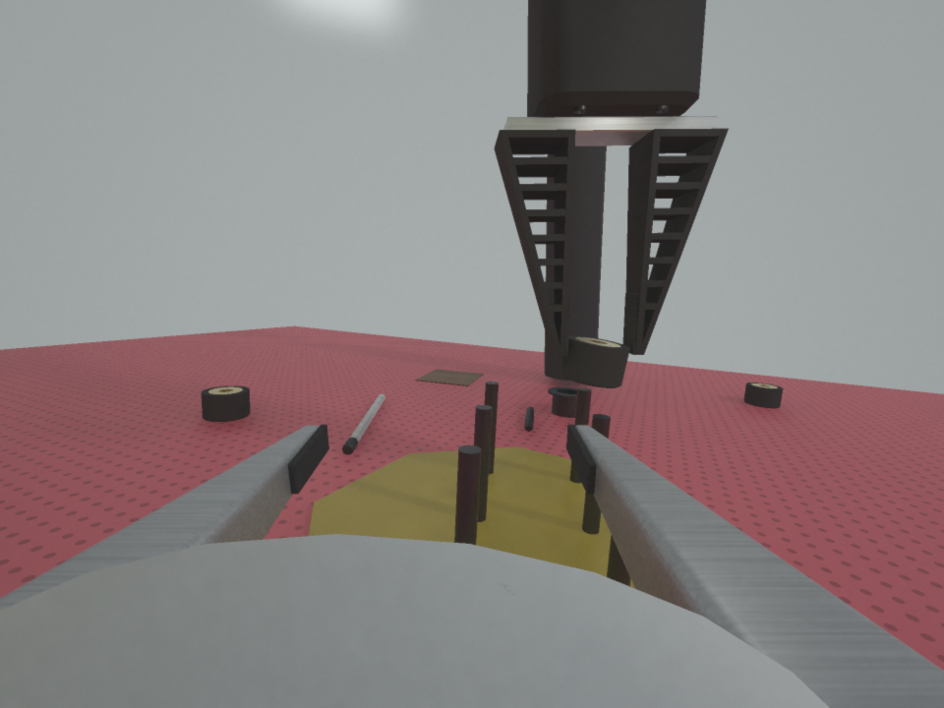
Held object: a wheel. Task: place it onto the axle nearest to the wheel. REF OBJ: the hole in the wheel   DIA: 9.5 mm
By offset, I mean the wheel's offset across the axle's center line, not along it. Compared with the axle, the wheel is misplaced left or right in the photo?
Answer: Right
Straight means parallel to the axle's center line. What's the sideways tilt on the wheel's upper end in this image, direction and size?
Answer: Right, 6.6°
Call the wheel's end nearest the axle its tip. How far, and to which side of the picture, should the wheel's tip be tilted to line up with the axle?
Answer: 6.6° to the right
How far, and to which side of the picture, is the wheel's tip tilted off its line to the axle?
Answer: 6.6° to the left
